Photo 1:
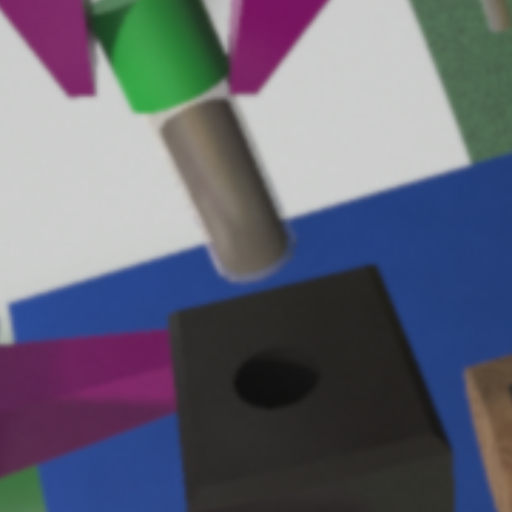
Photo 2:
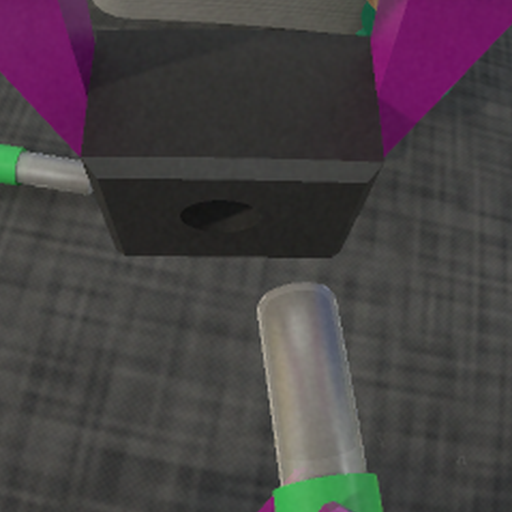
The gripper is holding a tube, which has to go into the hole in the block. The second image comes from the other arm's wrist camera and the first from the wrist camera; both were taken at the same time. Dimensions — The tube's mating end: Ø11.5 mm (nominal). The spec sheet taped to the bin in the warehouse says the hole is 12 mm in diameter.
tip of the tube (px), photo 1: x=259, y=259
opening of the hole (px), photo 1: x=276, y=376
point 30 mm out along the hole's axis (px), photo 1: x=232, y=194
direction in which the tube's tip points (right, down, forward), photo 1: [0.40, 0.78, 0.48]
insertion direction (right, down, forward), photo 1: [0.24, 0.77, 0.59]
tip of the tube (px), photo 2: x=295, y=298
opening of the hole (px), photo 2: x=220, y=217
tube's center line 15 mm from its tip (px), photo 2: x=311, y=397
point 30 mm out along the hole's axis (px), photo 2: x=218, y=422
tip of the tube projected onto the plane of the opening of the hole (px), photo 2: x=293, y=222
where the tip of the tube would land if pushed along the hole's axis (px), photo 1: x=274, y=323
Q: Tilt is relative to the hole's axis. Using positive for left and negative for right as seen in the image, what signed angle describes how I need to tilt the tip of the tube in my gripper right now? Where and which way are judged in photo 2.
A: -7°
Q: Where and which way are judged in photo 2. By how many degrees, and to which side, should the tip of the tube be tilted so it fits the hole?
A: 7° to the right
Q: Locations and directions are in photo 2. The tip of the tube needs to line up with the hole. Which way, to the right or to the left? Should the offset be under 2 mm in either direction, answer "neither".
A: left
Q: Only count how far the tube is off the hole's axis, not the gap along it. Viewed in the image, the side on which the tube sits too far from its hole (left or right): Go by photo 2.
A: Right
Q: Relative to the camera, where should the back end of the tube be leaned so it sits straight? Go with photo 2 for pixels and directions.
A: Away from the camera
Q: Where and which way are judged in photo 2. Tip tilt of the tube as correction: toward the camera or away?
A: As correction, the tip should be tilted 9° toward the camera.
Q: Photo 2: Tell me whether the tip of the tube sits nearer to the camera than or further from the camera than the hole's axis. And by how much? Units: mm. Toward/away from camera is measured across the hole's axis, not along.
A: 2 mm further
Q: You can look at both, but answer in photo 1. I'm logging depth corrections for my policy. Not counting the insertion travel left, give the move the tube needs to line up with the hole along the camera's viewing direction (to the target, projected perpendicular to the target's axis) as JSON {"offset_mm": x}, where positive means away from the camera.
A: {"offset_mm": -11}
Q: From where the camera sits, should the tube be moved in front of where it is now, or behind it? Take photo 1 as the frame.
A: in front
